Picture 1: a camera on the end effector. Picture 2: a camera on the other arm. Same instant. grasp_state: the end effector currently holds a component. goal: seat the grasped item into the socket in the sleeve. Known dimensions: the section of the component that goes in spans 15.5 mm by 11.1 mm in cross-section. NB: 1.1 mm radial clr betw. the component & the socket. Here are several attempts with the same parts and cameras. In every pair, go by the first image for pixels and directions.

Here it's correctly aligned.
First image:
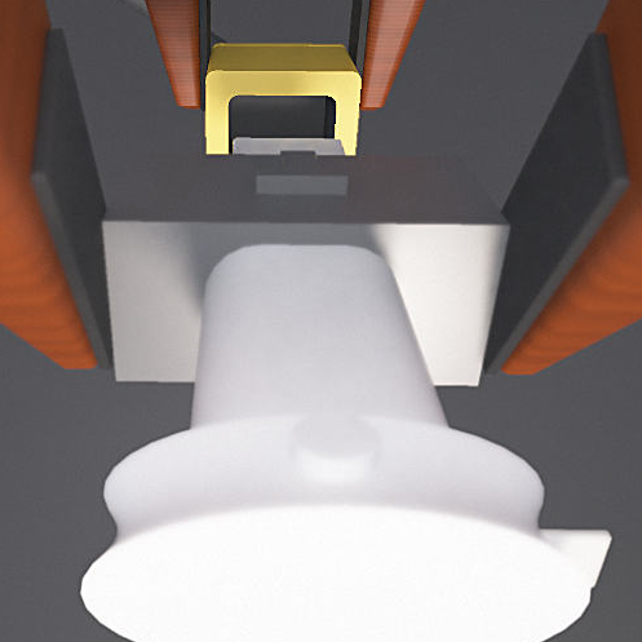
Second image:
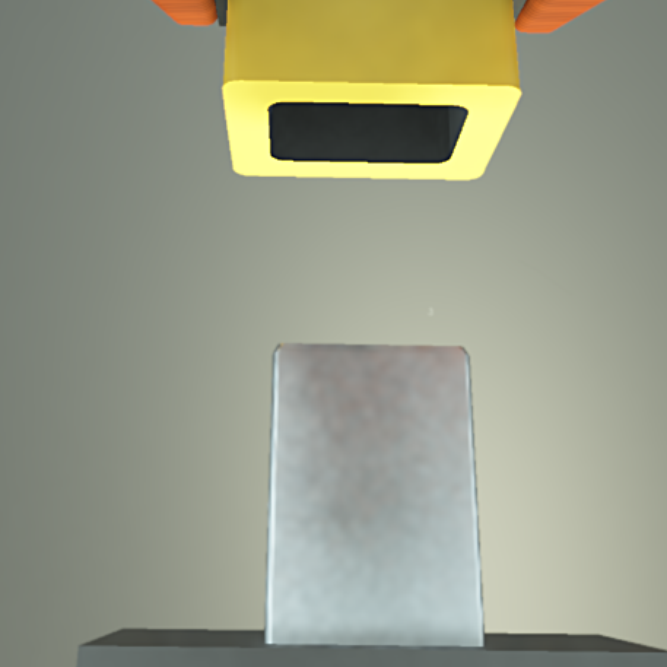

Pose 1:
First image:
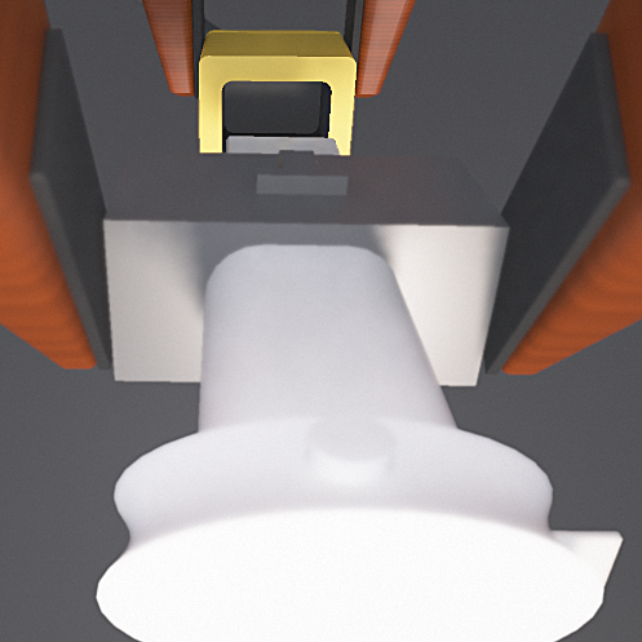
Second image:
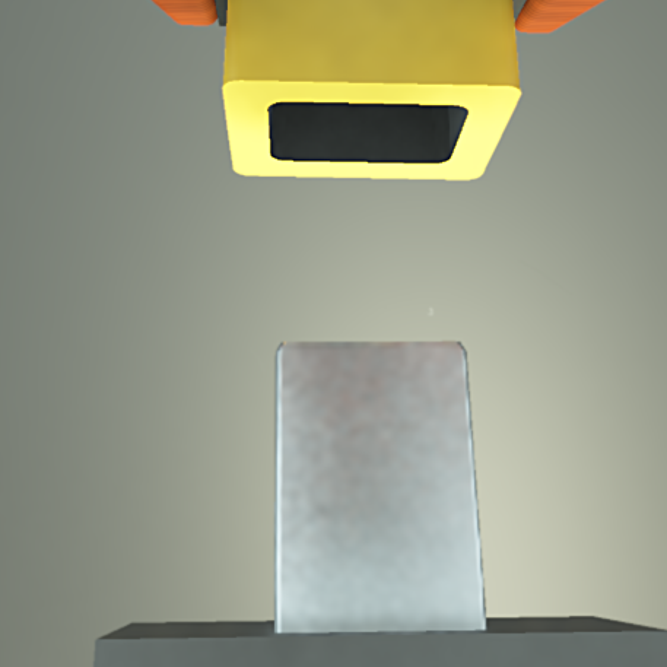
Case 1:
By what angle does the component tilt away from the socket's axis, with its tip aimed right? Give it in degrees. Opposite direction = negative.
-1
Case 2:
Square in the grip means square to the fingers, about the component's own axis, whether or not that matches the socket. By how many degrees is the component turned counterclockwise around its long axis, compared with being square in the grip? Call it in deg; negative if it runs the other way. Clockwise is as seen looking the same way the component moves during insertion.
-1
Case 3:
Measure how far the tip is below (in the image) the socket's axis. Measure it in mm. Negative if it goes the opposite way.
2.2
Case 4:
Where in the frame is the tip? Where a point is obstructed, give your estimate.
(279, 175)
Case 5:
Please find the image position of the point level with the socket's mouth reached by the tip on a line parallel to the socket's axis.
(275, 138)
